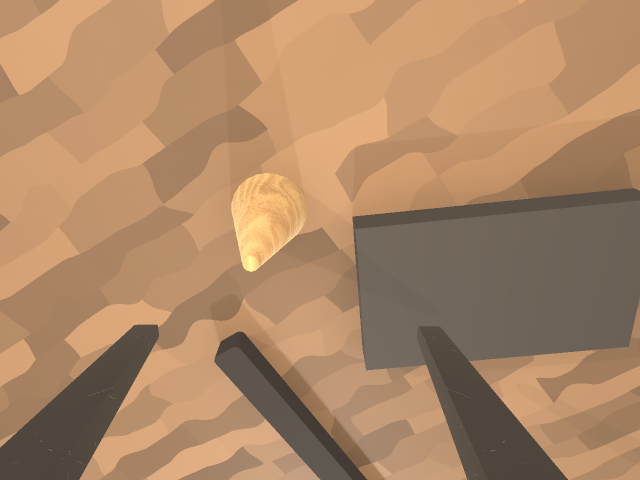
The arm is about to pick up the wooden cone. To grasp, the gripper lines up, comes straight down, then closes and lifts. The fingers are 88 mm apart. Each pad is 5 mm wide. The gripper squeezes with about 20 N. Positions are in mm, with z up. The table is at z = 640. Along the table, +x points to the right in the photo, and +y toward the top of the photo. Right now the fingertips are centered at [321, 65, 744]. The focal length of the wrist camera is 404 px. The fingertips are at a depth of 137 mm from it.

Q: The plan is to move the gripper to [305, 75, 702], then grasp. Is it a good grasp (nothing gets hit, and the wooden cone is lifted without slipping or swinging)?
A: Yes.

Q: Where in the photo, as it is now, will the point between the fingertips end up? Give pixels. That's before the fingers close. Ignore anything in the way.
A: [256, 255]

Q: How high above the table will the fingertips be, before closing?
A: 62 mm
